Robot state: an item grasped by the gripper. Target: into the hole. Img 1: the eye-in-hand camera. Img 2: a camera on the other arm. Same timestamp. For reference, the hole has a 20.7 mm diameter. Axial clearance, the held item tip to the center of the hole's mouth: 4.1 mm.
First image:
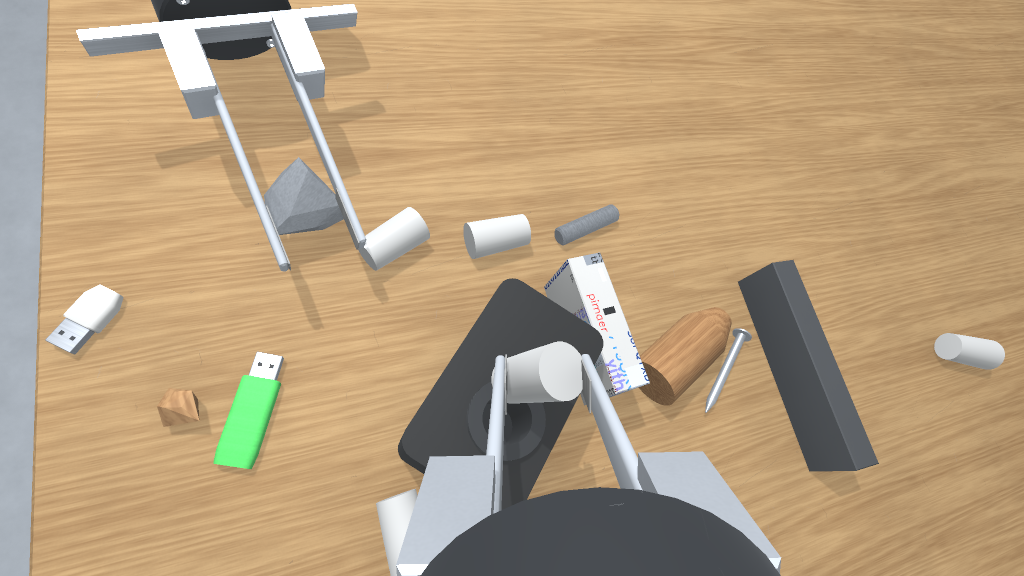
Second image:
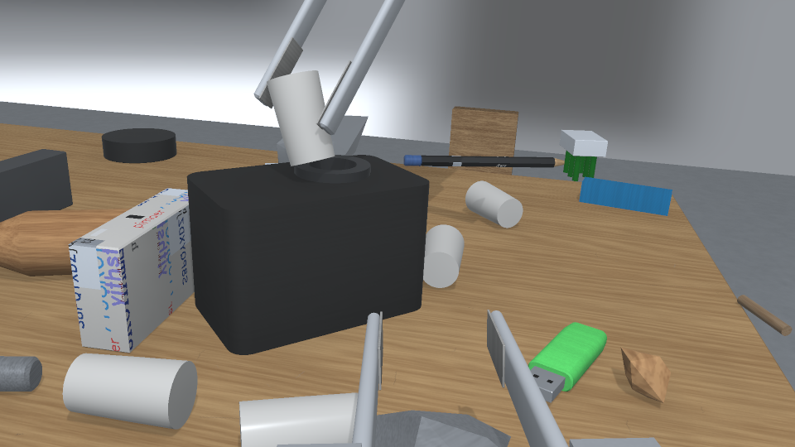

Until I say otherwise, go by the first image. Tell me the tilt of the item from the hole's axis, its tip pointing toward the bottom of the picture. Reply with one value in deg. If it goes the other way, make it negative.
-3
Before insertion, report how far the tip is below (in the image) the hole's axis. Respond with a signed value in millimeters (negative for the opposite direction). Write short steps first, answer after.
Tip at (510, 380), hole at (507, 418)
Gap along the axis ≈ 4.1 mm
Pushed straight in, it lands at (508, 382)
Its miss has a component of 35.9 px toward the top of the picture
Scale that way ≈ 2.47 px/mm
Offset = 35.9 / 2.47 = 14.5 mm
Answer: -14.5
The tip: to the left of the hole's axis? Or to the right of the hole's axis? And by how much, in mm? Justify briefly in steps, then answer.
Tip at (510, 380), hole at (507, 418)
Gap along the axis ≈ 4.1 mm
Pushed straight in, it lands at (508, 382)
Its miss has a component of 0.8 px to the right
Scale that way ≈ 2.38 px/mm
Offset = 0.8 / 2.38 = 0.3 mm
Answer: 0.3 mm right
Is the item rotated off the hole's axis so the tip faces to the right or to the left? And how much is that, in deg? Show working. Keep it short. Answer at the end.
Tip at (510, 380)
30 mm back along its center line: (555, 372)
If it were straight, that would be at (530, 365)
The difference has a component of 26.1 px to the right
At about 2.69 px/mm, that's 26.1 / 2.69 = 9.7 mm
Its tail end leans asin(9.7 / 30) = 19° that way, so its tip points to the left
Answer: 19 degrees left
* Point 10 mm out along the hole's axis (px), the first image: (513, 415)
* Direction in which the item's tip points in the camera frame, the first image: [-0.54, 0.25, 0.80]
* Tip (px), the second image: (312, 161)
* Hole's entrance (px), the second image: (332, 163)
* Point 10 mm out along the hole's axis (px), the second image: (333, 140)
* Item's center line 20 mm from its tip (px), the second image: (301, 112)
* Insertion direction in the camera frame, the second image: [-0.05, 0.94, 0.34]
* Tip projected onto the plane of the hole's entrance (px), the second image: (312, 170)
